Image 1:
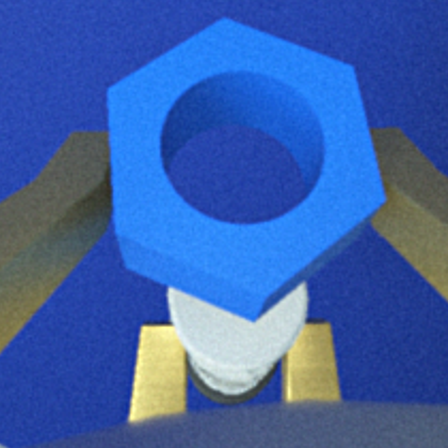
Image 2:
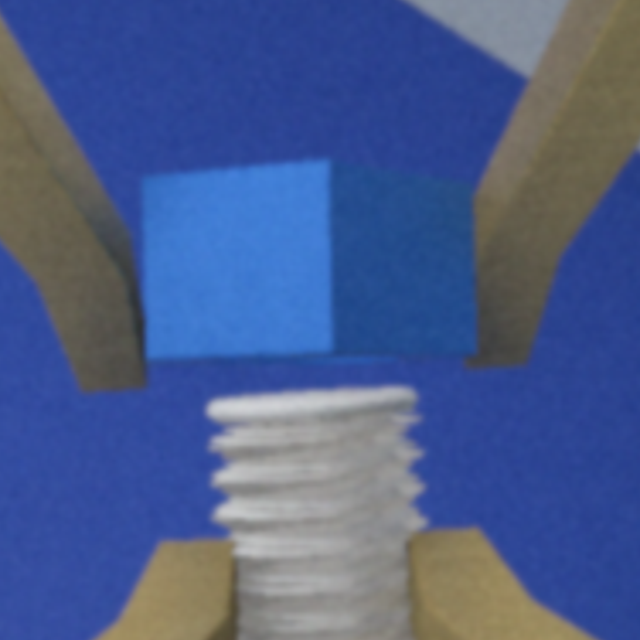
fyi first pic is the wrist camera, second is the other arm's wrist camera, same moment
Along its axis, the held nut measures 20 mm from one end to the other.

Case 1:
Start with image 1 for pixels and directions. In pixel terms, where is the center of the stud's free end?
[238, 294]
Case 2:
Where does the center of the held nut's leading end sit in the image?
[235, 189]
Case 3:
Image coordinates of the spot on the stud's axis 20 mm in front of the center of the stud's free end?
[241, 272]
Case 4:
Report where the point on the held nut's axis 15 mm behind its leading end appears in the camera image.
[240, 157]
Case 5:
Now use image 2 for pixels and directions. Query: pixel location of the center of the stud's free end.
[312, 395]
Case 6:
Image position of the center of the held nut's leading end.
[303, 360]
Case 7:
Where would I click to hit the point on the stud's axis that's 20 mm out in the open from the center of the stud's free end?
[301, 213]
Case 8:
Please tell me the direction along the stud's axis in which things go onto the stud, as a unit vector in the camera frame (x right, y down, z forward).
[0.06, 1.00, 0.05]
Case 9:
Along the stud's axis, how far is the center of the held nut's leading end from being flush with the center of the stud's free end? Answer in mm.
3.7 mm
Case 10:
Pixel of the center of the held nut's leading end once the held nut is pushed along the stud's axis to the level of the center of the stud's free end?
[305, 390]
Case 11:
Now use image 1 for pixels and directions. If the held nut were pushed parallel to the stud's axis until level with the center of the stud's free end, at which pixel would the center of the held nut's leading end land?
[234, 196]
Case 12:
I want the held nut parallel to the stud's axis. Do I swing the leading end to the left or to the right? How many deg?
2° right
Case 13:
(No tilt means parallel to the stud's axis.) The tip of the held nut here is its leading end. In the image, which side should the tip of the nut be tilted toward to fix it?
Right
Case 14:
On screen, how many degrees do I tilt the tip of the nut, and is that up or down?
2°, up
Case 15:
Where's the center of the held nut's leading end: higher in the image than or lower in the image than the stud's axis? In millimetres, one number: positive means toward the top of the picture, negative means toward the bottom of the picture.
16.9
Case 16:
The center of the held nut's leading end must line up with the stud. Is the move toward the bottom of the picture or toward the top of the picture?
Down
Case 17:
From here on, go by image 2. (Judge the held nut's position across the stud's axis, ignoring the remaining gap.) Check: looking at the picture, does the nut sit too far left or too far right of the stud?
Too far left
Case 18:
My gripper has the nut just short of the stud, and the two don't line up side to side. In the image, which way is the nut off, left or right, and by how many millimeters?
Left, 0.8 mm
